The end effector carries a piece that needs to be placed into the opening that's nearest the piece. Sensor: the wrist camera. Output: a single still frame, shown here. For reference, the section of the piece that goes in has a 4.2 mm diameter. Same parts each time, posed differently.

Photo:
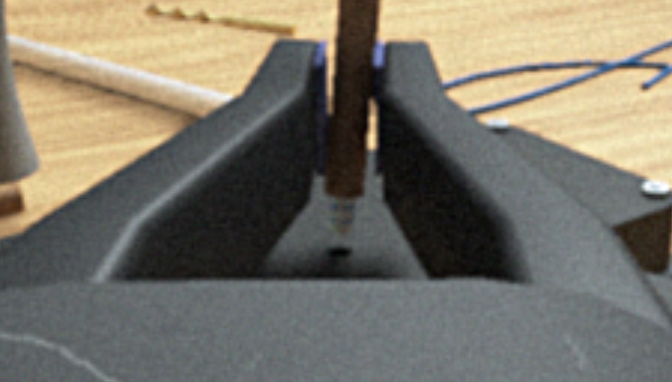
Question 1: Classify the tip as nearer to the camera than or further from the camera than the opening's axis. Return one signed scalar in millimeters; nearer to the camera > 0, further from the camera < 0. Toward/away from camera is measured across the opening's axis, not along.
-3.5
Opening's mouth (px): [339, 252]
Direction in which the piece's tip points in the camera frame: [-0.11, 0.95, 0.30]

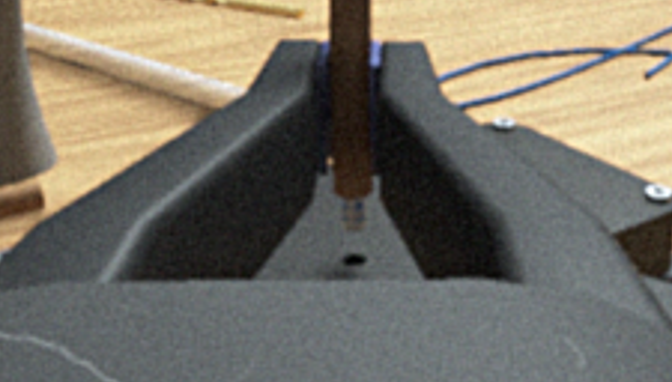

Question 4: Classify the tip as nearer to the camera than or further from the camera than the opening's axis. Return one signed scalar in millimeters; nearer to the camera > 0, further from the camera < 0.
0.0
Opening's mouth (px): [354, 259]
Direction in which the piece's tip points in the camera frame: [-0.02, 0.92, 0.39]

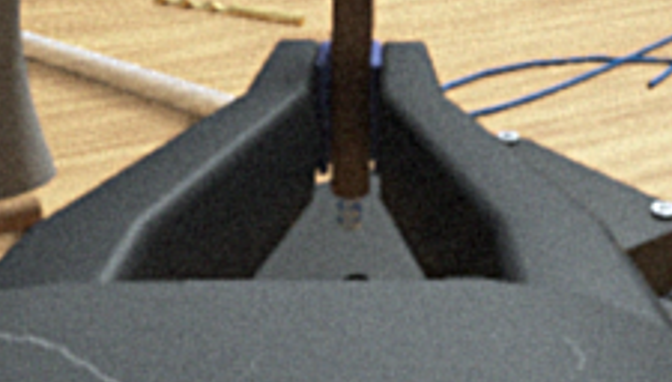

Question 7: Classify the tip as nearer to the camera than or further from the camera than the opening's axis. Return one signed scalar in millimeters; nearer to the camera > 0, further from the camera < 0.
-3.8
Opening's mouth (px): [356, 280]
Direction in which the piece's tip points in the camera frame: [-0.05, 0.92, 0.39]

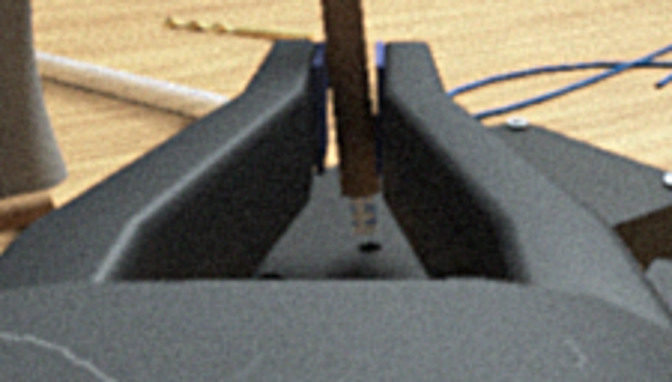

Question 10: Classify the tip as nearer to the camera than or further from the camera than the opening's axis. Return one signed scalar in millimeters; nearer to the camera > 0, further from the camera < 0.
+2.8
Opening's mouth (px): [369, 247]
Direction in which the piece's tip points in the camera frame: [0.08, 0.98, 0.19]

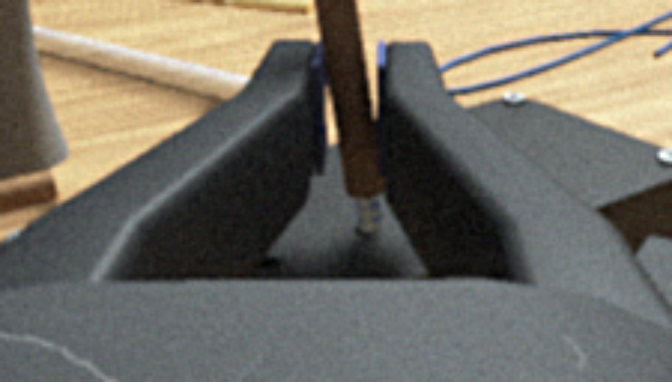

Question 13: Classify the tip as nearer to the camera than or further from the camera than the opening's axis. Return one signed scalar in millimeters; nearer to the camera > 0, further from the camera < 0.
+2.3
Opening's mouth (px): [366, 229]
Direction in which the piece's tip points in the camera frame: [0.12, 0.93, 0.35]

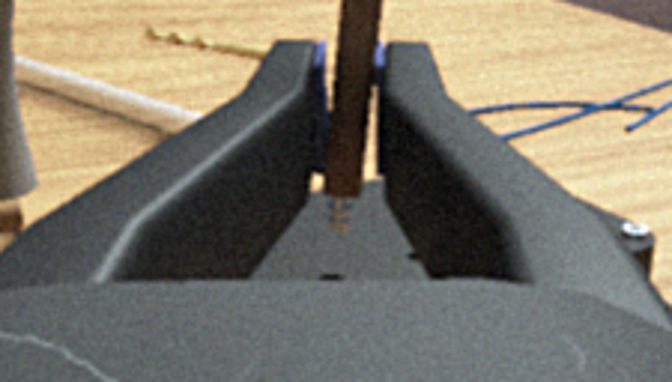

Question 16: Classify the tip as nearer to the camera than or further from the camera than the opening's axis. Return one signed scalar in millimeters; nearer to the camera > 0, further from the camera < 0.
+0.8
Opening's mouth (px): [331, 279]
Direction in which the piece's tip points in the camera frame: [-0.13, 0.93, 0.35]

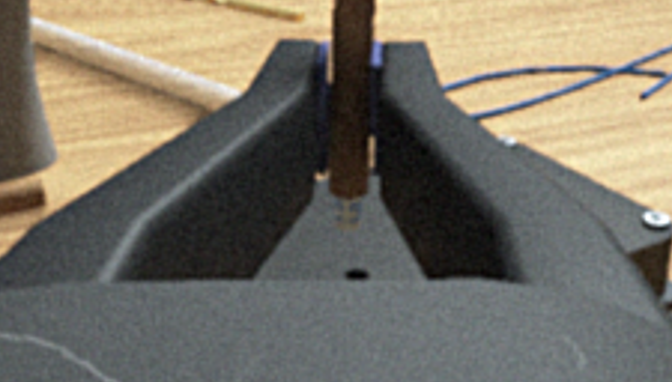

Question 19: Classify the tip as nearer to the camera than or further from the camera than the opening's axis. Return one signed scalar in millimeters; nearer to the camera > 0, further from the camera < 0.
+1.1
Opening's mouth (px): [357, 275]
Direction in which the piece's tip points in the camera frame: [-0.06, 0.92, 0.38]
